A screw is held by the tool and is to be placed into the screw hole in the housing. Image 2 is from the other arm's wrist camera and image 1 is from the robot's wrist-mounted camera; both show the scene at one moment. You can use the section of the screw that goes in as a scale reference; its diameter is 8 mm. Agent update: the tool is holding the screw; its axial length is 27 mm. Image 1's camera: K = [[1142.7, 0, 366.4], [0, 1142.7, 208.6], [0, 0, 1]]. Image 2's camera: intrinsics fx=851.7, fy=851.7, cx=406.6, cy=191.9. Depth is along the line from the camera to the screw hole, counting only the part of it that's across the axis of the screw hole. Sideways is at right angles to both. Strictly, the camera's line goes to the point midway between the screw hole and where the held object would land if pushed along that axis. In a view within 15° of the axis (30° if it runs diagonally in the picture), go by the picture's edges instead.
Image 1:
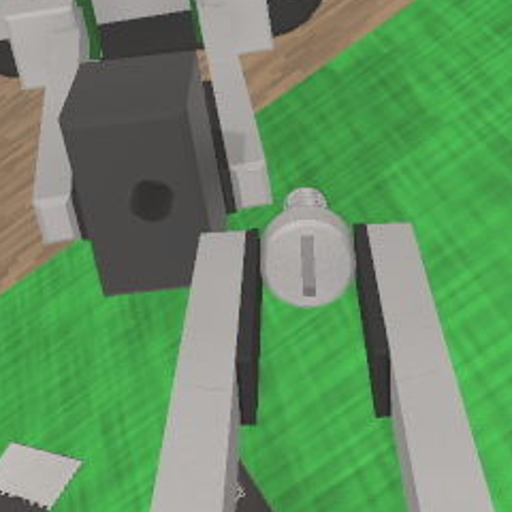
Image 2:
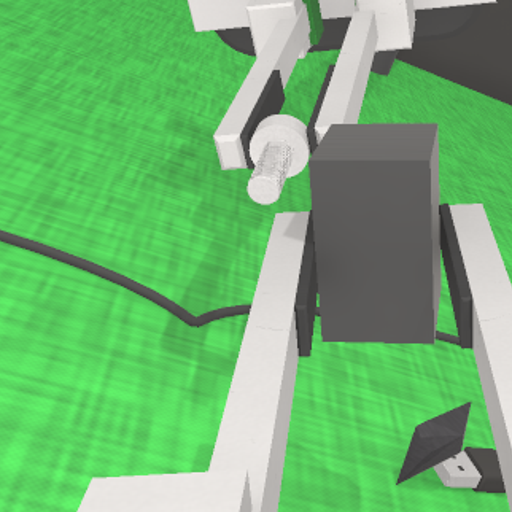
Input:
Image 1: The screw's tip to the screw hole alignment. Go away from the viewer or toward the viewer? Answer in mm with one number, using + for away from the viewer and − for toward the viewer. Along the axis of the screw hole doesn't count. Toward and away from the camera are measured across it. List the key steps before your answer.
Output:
Image 1: tip at (305, 207), screw hole at (151, 201)
Image 2: tip at (263, 191), screw hole at (379, 198)
Let g be the gap along the axis, d the offset away from image 1's camera, and s the offset to the right in image 1
s ≈ 27.7 mm
In image 1 it looks -4.4 mm out along the axis: 0.51 g + 0.85 d - 0.11 s = -4.4
In image 2 it looks -7.0 mm out along the axis: 0.38 g - 0.77 d - 0.51 s = -7.0
Solving: g = 7.0 mm, d = -5.8 mm
Final answer: 5.8
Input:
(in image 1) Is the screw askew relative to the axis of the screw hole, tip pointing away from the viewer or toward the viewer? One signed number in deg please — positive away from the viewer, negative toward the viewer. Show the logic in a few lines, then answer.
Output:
If it were straight, the screw would be seen about 30° from end-on
It's seen about 20° from end-on
Its rear end leans 30 - 20 = 10° toward the viewer, so its tip points away from the viewer
Final answer: 10
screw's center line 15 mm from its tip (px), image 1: (306, 238)
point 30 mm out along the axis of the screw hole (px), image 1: (132, 293)
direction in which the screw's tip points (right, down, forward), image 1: [-0.07, -0.35, 0.93]
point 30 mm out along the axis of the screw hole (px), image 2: (393, 156)
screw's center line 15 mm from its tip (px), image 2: (275, 160)
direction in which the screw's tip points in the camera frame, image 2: [-0.06, 0.51, -0.86]
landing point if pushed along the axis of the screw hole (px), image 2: (255, 201)
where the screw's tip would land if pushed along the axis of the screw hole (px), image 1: (304, 188)
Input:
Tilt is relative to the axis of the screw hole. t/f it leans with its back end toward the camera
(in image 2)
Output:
true
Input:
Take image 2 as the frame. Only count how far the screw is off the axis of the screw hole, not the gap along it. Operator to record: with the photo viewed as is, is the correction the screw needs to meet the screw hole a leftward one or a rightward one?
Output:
Rightward
